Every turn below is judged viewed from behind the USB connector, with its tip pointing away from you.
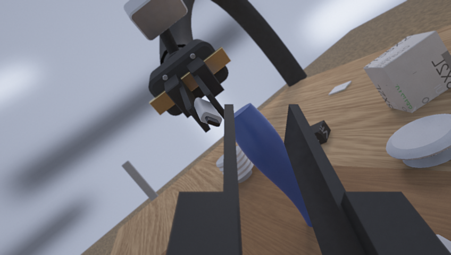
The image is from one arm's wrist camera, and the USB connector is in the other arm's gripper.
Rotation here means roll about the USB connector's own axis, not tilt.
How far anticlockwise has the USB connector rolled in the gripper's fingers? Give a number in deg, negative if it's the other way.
-30

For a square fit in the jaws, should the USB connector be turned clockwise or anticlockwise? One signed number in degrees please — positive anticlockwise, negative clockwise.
+30
